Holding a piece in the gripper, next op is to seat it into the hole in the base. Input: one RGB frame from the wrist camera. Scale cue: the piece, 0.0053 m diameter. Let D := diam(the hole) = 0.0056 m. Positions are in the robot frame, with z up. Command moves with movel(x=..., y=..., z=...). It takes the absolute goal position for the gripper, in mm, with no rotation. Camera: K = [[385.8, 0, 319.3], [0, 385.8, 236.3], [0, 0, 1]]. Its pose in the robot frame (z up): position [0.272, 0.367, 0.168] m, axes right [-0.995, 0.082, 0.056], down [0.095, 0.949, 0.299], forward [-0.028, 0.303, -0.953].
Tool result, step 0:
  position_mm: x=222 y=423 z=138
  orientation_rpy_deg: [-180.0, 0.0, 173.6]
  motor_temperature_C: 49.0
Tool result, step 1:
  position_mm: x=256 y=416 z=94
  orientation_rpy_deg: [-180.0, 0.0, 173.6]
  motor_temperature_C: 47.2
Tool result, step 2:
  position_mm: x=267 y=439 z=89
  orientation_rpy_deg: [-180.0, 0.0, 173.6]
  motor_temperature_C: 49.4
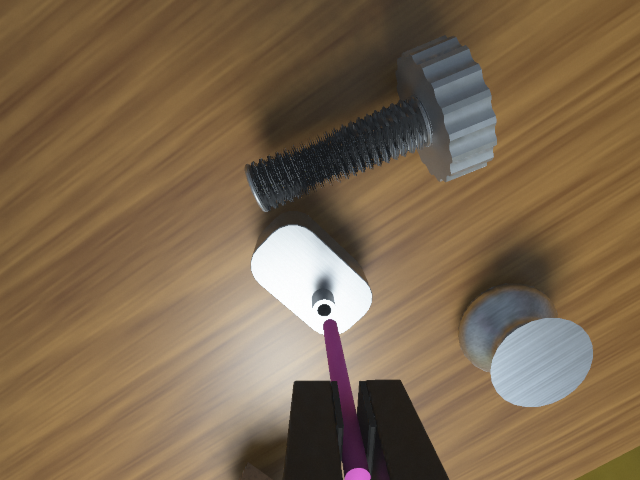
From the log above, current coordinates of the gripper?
x=267 y=439 z=89
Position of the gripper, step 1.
x=256 y=416 z=94
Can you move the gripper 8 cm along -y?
movel(x=267, y=359, z=89)
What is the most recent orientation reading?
[-180.0, 0.0, 173.6]
